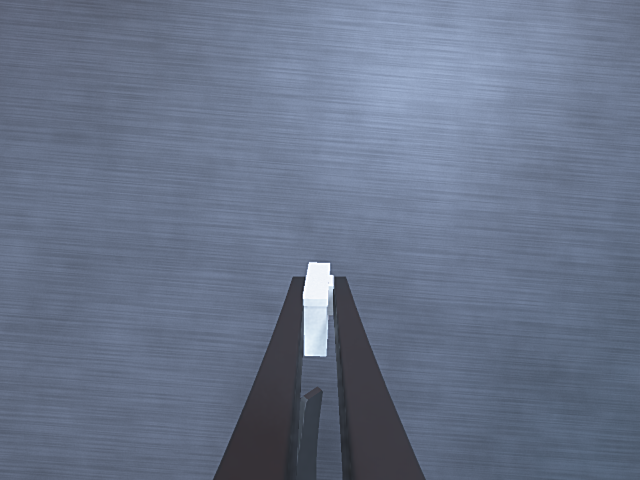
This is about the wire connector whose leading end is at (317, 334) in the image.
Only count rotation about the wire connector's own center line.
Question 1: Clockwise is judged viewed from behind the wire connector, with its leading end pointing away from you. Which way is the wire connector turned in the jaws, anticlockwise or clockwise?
Clockwise
